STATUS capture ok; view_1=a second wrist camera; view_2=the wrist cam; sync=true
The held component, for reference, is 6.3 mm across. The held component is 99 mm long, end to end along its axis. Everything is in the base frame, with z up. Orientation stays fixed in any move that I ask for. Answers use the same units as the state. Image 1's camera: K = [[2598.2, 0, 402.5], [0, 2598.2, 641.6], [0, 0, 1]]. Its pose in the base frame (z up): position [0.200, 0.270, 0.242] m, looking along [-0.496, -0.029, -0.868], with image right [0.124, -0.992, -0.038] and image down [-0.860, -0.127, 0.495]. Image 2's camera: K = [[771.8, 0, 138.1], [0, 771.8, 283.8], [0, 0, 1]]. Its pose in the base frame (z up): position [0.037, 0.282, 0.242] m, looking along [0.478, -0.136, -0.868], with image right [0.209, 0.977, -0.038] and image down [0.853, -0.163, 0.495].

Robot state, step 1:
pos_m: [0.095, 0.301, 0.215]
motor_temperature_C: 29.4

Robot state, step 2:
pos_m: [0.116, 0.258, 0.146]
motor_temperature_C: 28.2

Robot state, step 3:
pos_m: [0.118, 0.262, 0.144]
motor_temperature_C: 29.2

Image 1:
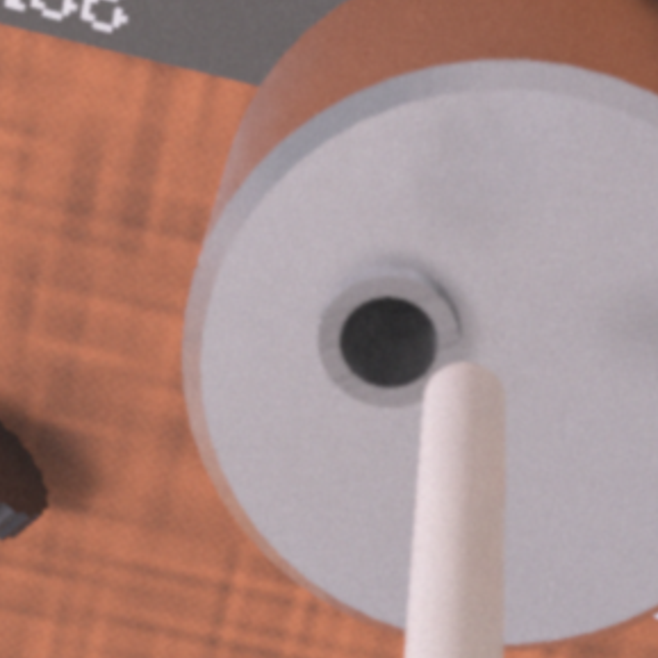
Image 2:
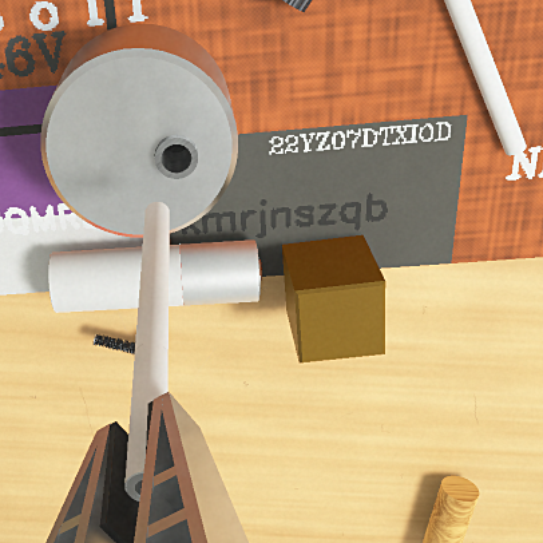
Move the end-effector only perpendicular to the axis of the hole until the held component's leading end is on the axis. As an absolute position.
[0.112, 0.268, 0.144]
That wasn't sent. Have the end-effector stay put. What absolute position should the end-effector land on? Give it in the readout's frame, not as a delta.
[0.118, 0.262, 0.144]
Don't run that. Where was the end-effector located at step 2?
[0.116, 0.258, 0.146]
